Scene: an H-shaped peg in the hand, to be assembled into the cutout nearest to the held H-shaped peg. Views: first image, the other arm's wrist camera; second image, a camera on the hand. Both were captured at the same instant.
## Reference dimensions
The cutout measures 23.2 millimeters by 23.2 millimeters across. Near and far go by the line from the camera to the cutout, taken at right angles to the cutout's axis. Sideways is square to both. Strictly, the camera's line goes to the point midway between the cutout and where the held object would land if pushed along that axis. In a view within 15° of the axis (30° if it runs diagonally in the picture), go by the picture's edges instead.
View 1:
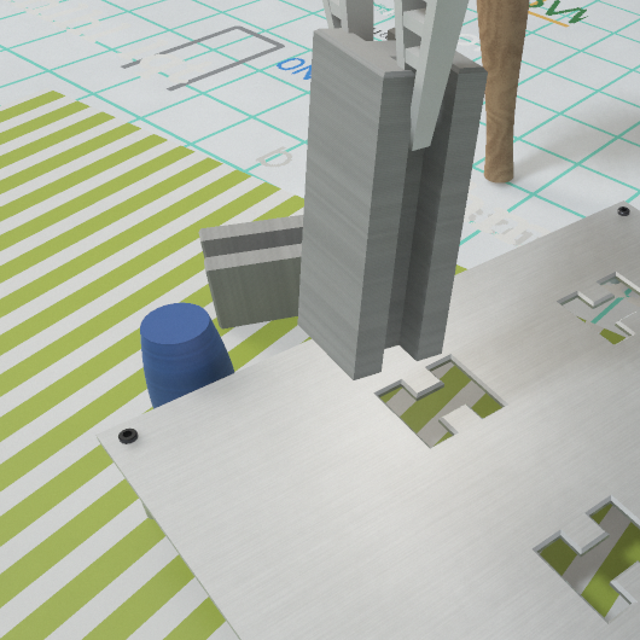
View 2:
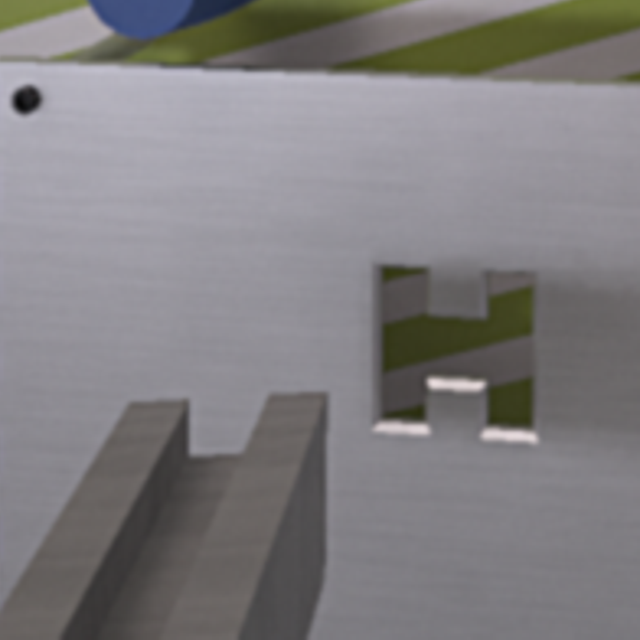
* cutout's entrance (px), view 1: (441, 398)
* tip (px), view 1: (370, 342)
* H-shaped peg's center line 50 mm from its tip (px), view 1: (392, 132)
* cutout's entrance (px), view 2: (454, 352)
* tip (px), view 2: (230, 486)
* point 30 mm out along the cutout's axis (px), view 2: (372, 512)
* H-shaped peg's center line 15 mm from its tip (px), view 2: (184, 590)
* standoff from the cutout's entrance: 29 mm
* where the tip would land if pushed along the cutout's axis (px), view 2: (332, 339)
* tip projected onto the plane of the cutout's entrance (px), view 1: (378, 429)

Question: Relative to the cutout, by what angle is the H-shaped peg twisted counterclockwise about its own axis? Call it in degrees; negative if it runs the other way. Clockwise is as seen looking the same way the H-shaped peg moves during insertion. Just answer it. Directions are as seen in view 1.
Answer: -0.6

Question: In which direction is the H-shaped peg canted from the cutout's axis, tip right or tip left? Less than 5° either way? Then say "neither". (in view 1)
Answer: left

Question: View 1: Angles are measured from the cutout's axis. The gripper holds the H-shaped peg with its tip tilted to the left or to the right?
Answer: The tip is tilted to the left.

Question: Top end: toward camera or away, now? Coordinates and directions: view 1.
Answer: away

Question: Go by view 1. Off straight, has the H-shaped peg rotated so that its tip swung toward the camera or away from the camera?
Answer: Toward the camera

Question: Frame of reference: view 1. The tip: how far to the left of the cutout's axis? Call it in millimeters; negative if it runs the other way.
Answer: +16

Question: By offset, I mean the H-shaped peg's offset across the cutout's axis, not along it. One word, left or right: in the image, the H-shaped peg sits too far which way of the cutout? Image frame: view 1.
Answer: left

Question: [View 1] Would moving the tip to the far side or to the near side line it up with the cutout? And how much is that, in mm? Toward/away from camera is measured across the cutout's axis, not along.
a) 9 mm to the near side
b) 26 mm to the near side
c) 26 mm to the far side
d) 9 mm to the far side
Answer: d

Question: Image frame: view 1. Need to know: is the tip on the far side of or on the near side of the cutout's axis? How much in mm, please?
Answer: near side, 9 mm
